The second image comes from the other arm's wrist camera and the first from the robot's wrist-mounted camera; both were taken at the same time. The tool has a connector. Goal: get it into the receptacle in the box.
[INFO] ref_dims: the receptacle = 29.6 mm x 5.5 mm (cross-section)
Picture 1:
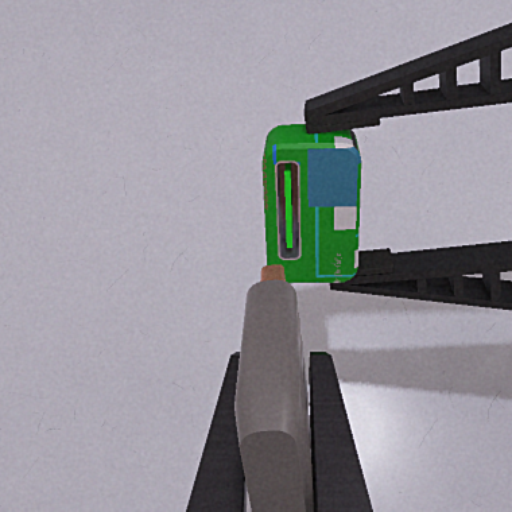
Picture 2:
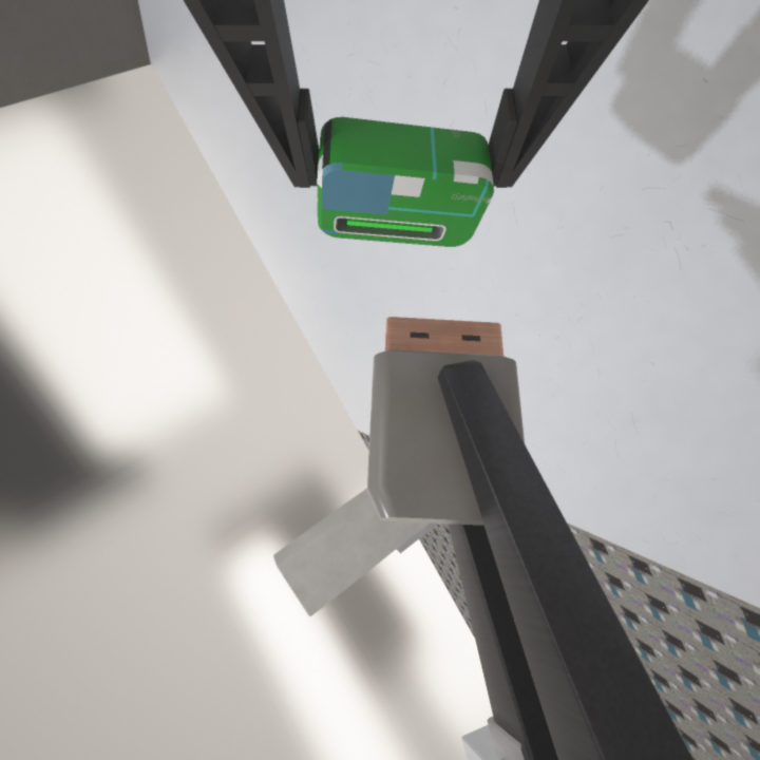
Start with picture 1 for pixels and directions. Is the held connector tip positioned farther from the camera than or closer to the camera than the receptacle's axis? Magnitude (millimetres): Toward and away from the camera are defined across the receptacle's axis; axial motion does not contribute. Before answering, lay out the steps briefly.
Picture 1: tip at (279, 317), receptacle at (288, 212)
Picture 2: tip at (442, 324), receptacle at (390, 228)
Let g be the gap along the axis, d the offset away from picture 1's camera, and s the offset to the right in picture 1
s ≈ -0.8 mm
In picture 1 it looks 25.2 mm out along the axis: 0.47 g + 0.88 d = 25.2
In picture 2 it looks 23.8 mm out along the axis: 0.77 g + 0.15 d - 0.62 s = 23.8
Solving: g = 27.6 mm, d = 13.9 mm
Answer: 13.9 mm farther
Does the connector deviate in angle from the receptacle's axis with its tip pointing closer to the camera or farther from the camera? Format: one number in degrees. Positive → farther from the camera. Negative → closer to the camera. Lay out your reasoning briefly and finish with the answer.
If it were straight, the connector would be seen about 39° from end-on
It's seen about 36° from end-on
Its back end leans 39 - 36 = 3° closer to the camera, so its tip points farther from the camera
Answer: 3
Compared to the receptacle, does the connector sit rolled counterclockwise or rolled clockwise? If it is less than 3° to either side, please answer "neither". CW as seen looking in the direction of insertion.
Counterclockwise
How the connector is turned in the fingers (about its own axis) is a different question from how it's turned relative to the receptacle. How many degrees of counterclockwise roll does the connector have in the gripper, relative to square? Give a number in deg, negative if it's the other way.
7
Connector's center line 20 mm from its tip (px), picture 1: (278, 375)
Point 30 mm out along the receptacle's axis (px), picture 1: (285, 275)
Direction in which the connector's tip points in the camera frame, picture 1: [-0.02, -0.39, 0.92]
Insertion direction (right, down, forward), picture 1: [0.01, -0.43, 0.90]
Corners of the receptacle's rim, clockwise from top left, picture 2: (336, 217), (445, 226), (440, 239), (335, 231)
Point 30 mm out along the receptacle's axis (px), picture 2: (391, 326)
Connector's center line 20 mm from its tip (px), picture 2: (444, 396)
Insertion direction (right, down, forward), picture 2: [-0.01, -0.93, 0.38]
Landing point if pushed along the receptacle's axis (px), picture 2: (437, 237)
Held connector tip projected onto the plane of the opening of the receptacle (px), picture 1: (283, 255)
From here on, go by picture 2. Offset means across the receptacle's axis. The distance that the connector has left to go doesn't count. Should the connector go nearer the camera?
Yes
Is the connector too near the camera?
No
